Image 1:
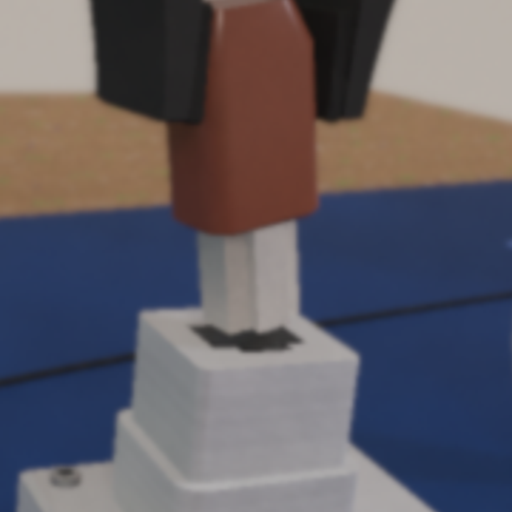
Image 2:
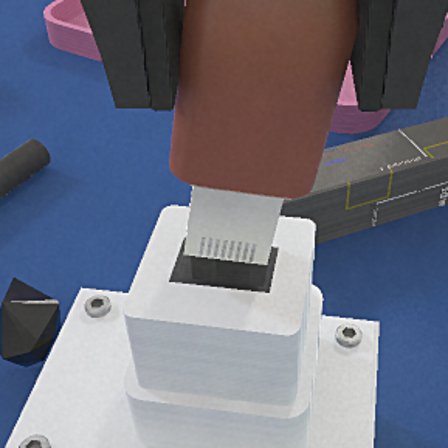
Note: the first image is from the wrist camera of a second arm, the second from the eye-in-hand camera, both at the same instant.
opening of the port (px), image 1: (246, 334)
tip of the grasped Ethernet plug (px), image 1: (251, 317)
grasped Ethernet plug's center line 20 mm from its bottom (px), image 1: (243, 179)
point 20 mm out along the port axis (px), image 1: (261, 195)
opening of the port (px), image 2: (225, 264)
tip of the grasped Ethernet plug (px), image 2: (226, 244)
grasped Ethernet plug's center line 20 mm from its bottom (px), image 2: (248, 129)
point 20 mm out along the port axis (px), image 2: (219, 149)
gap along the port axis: 2.9 mm
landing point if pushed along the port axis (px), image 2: (227, 259)
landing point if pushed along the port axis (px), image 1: (249, 337)
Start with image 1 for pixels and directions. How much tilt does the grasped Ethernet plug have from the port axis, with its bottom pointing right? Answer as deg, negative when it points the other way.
8.6
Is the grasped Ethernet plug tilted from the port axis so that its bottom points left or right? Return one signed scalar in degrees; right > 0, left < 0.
8.6
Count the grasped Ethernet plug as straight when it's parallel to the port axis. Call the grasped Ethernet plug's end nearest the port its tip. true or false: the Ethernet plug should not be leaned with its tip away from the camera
true
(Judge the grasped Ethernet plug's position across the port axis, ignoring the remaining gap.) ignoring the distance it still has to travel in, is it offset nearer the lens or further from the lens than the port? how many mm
nearer the lens, 1.0 mm
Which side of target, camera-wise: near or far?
Near.
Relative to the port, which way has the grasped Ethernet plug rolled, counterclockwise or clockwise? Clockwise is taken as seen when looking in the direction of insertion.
counterclockwise
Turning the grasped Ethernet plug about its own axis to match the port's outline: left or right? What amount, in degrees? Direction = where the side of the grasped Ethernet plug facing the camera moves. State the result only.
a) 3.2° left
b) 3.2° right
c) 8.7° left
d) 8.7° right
c
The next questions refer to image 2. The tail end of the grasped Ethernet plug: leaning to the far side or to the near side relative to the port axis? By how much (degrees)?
1.9° to the near side
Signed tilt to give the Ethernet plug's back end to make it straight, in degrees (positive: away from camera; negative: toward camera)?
+1.9°
